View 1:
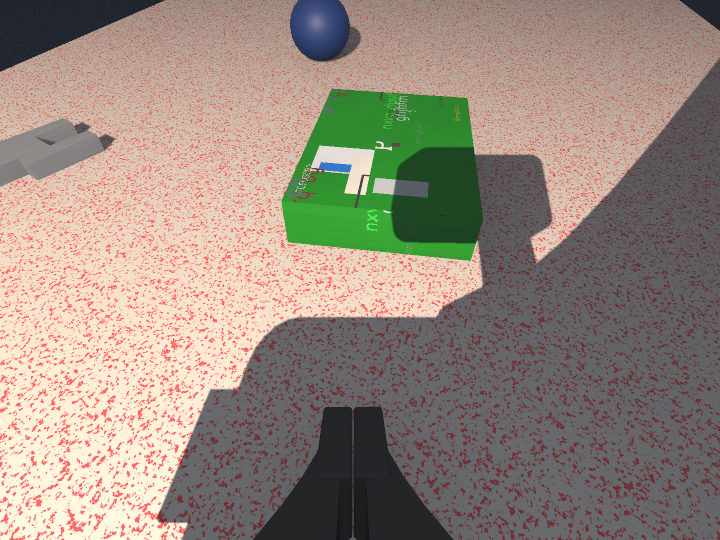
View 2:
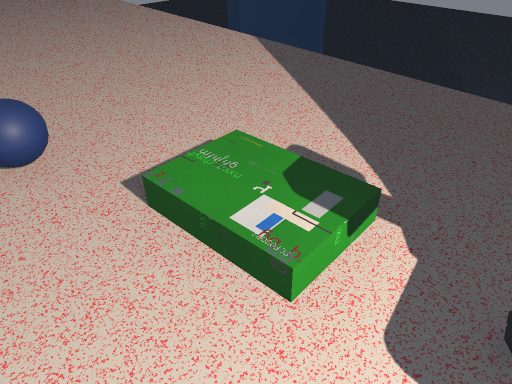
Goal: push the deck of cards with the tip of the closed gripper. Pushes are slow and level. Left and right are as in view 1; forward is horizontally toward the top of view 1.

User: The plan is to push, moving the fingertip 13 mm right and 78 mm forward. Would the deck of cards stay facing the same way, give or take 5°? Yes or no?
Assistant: Yes

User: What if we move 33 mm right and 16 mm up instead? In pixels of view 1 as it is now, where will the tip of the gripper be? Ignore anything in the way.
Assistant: (511, 404)

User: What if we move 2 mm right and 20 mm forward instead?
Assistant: (362, 357)

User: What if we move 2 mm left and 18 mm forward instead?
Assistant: (347, 364)
